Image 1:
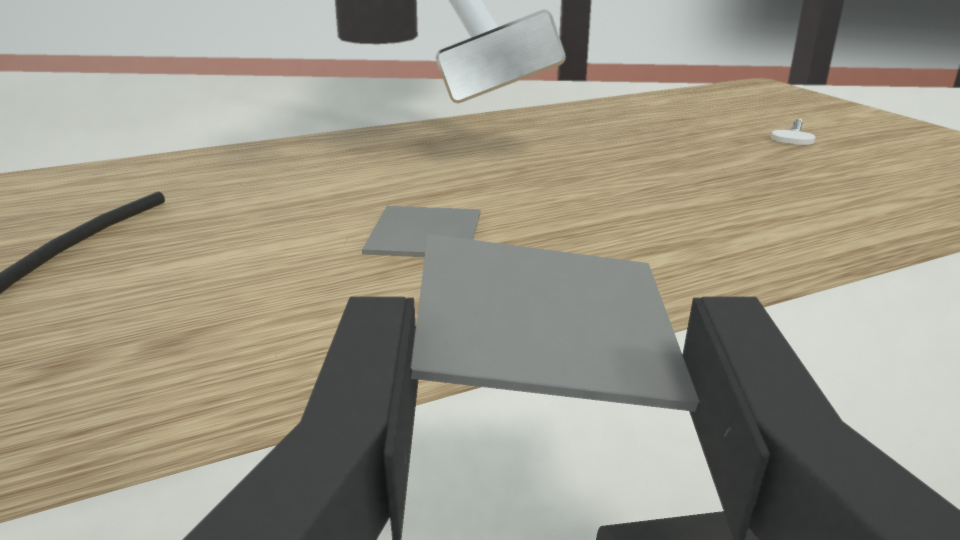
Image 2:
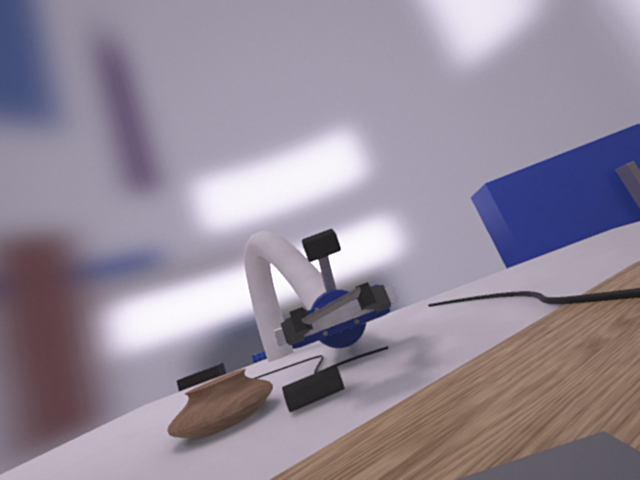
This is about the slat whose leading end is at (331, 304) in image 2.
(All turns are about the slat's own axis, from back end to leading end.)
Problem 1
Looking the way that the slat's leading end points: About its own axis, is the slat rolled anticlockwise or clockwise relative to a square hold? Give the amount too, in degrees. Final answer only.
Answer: clockwise, 8.7 degrees
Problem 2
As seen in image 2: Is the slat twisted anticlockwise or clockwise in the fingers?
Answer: anticlockwise
